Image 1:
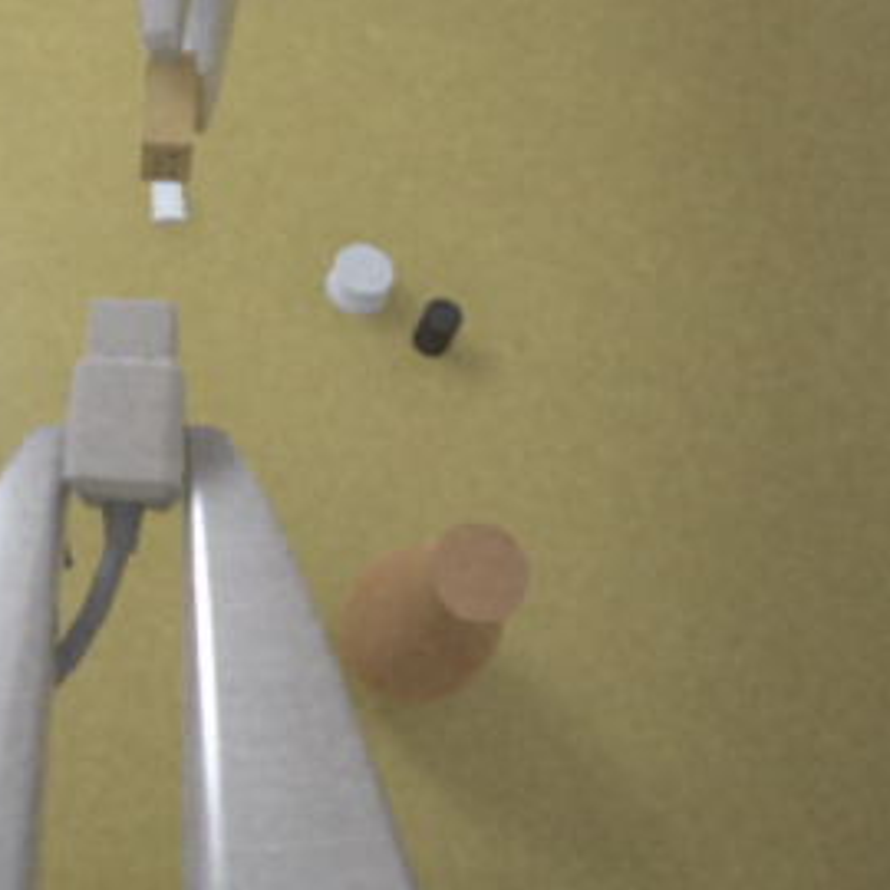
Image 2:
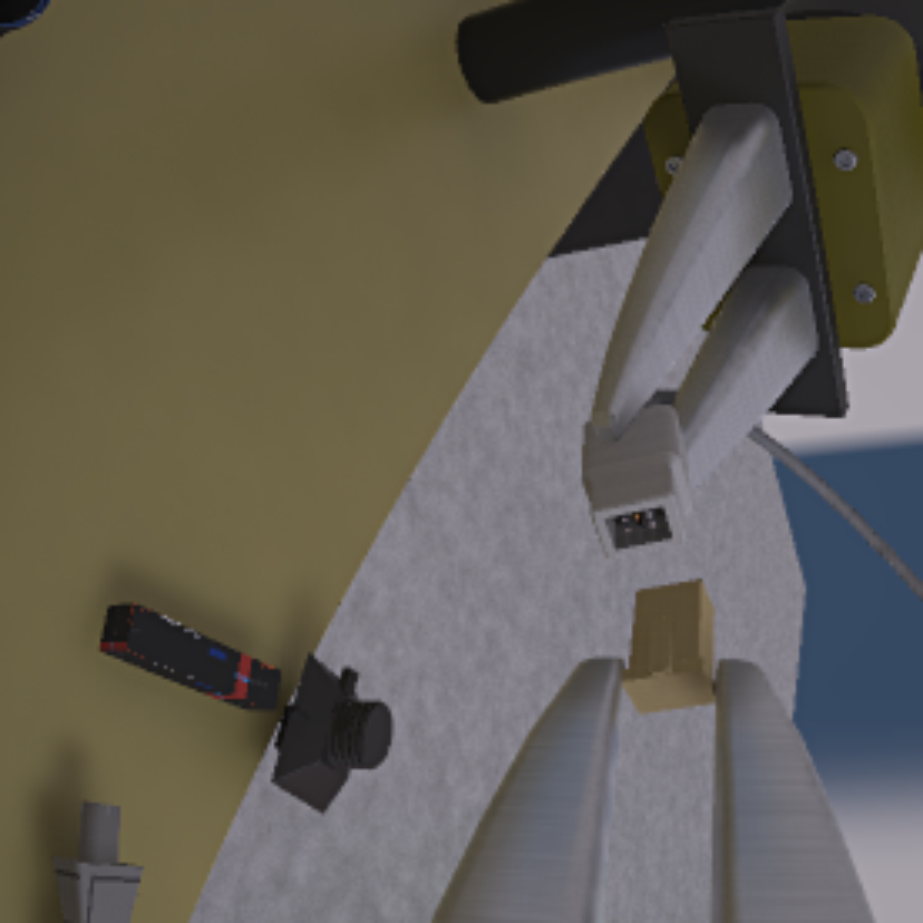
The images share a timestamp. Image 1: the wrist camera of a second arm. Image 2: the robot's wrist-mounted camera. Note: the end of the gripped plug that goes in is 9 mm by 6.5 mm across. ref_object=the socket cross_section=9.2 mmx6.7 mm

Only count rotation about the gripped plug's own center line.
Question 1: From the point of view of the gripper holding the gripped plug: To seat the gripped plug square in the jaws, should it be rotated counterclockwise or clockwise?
Clockwise
